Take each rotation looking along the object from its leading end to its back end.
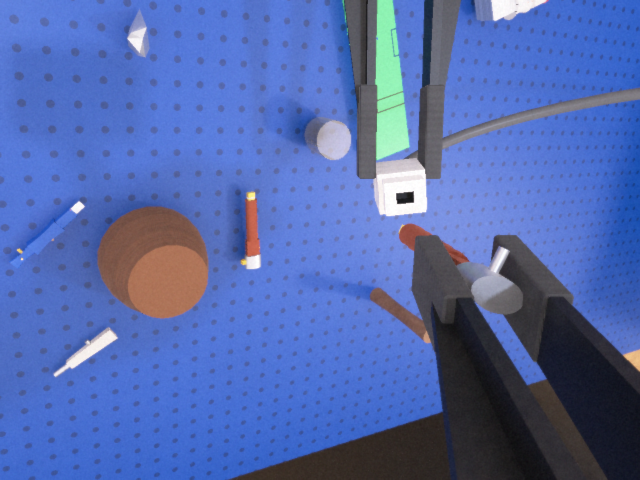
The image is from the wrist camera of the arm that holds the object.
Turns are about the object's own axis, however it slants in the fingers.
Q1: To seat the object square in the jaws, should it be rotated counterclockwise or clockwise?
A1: clockwise
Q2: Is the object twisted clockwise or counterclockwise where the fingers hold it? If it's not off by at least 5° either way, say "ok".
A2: counterclockwise
